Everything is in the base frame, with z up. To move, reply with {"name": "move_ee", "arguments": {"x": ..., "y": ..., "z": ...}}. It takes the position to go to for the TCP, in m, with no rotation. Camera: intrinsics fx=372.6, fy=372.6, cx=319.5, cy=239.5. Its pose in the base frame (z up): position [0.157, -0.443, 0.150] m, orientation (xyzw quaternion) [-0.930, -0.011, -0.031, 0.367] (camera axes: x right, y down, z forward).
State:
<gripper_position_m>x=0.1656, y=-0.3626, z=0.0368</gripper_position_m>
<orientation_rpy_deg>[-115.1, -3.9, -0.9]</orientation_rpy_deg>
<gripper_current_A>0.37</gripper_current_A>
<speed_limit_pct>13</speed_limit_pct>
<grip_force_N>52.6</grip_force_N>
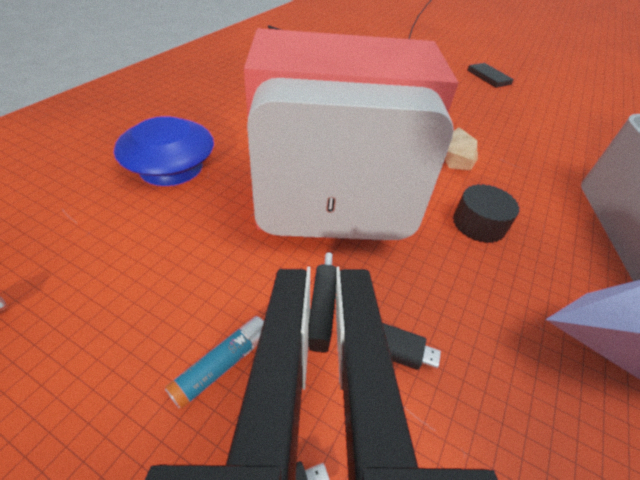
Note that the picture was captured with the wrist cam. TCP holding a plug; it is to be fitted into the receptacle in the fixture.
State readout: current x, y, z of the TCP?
x=0.1656, y=-0.3626, z=0.0368

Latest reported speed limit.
13%

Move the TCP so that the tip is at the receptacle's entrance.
{"name": "move_ee", "arguments": {"x": 0.1674, "y": -0.3283, "z": 0.0343}}
